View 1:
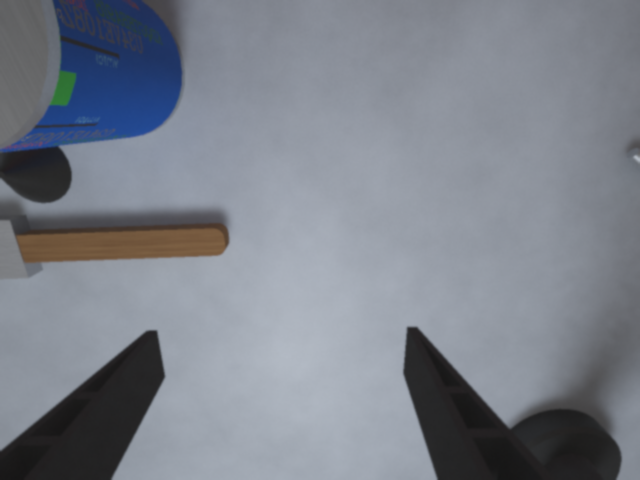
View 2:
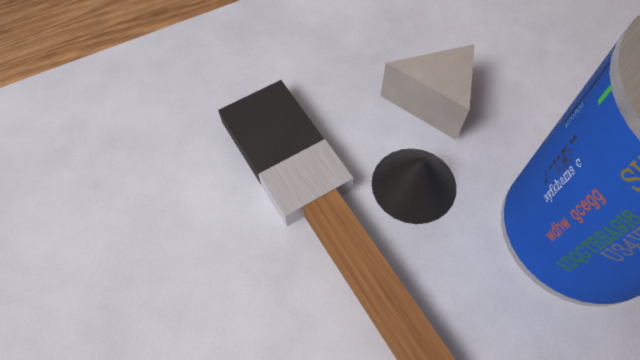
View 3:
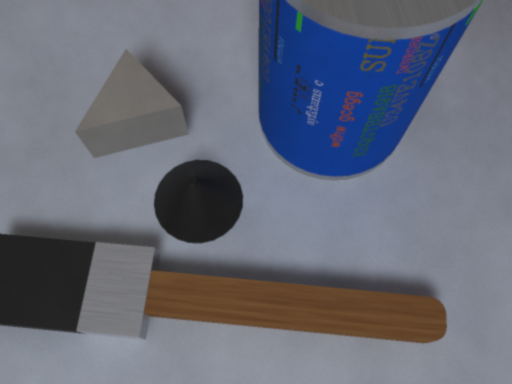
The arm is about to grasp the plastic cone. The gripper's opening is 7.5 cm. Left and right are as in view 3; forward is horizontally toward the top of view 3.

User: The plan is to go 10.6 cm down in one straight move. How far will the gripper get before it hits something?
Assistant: All the way
